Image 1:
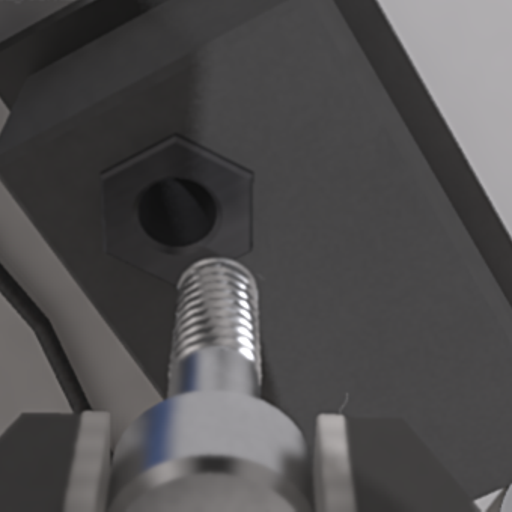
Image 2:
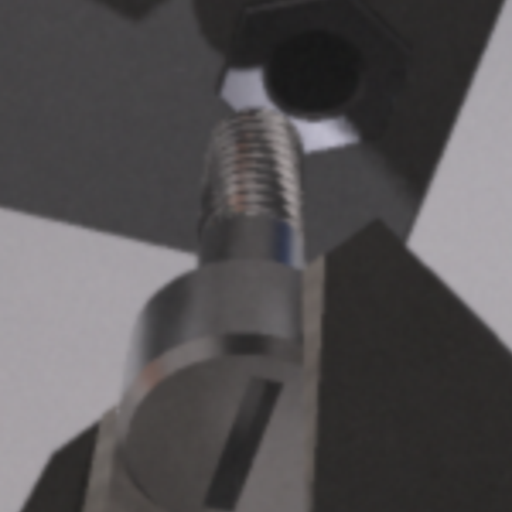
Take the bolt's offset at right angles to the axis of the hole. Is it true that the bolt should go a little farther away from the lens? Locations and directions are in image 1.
No
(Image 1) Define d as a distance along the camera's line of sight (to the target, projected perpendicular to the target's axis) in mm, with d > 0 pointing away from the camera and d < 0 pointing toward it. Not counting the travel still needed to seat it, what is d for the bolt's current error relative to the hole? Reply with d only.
2.4
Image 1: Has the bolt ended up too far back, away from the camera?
Yes
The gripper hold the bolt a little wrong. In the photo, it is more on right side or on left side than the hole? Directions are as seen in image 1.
Right side
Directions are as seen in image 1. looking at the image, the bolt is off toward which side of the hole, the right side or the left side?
the right side
